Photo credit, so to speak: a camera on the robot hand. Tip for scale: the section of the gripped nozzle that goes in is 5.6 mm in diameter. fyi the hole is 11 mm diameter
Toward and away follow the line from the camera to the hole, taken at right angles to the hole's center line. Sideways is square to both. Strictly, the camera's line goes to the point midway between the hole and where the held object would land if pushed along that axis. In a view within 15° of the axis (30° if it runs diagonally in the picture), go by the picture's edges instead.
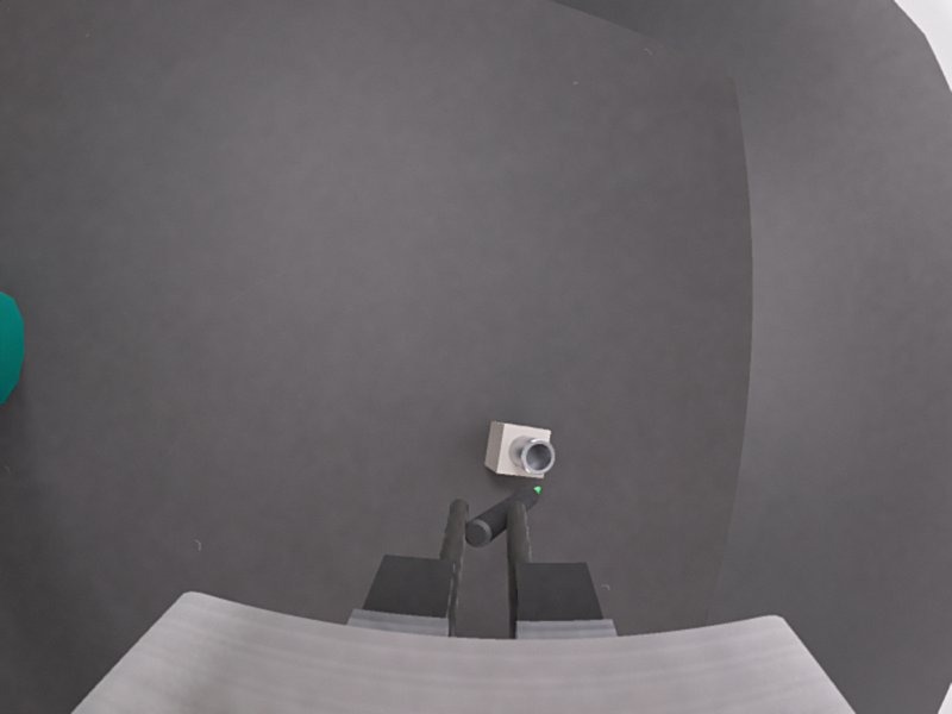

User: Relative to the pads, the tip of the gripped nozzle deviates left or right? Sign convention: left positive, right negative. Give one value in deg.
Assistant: -18.9
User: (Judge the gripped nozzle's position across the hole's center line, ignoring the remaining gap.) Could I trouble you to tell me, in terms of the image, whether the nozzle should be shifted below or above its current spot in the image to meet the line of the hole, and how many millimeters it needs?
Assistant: Above, 11.5 mm
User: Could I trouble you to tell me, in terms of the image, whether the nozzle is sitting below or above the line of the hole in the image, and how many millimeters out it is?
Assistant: Below, 11.5 mm
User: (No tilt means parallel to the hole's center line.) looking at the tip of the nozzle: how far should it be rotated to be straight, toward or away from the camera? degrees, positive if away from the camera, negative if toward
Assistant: -29.7°
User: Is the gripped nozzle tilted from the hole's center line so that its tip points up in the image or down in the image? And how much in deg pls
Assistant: 12.9 degrees up
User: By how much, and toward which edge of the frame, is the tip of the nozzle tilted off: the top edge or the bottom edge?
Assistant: 12.9° toward the top edge
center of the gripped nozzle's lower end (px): (538, 488)
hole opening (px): (538, 457)
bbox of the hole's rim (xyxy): [525, 443, 551, 470]
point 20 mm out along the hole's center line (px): (556, 463)
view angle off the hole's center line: 20.4 degrees
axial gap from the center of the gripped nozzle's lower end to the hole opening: 1.0 mm
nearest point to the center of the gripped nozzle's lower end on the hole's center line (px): (539, 457)
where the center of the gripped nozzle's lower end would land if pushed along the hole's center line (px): (537, 488)
